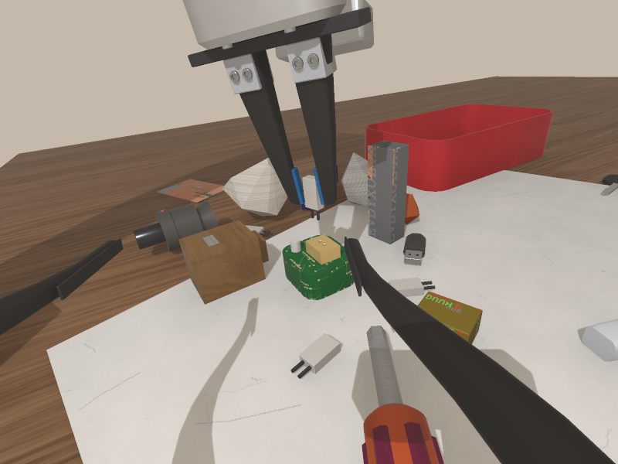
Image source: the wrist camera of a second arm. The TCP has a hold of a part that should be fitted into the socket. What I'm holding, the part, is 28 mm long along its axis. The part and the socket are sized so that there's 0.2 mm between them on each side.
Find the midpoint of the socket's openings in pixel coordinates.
(322,243)
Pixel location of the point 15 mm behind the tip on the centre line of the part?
(313,197)
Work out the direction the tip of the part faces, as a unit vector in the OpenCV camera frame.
[0.09, 0.88, 0.47]
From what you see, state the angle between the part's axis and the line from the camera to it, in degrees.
64.4
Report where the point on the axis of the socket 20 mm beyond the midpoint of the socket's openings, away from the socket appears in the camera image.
(320,216)
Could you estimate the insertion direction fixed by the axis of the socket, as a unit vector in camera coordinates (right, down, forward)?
[0.09, 0.88, 0.47]
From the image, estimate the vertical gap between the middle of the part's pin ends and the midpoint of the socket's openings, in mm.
18
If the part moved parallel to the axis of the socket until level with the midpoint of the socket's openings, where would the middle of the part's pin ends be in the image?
(317,242)
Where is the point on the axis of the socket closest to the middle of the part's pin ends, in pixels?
(320,218)
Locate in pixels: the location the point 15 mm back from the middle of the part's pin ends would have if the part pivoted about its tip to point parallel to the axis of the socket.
(313,197)
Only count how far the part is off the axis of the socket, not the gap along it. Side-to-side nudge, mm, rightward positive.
3 mm
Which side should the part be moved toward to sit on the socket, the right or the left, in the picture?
right
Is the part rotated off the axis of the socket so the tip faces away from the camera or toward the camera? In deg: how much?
0.0°
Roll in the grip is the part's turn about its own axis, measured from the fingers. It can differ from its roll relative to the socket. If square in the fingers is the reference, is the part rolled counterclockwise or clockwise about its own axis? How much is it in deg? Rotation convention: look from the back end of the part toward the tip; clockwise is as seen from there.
Can't tell exactly from this view: probably between 33.0° clockwise and 10.0° counterclockwise. I'd look again from closer, or from another side.
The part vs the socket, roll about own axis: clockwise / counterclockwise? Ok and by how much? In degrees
Hard to tell from this view: somewhere between 21.0° clockwise and 22.0° counterclockwise. A closer look or another angle would help.
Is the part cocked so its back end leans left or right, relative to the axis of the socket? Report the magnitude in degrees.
0.0°
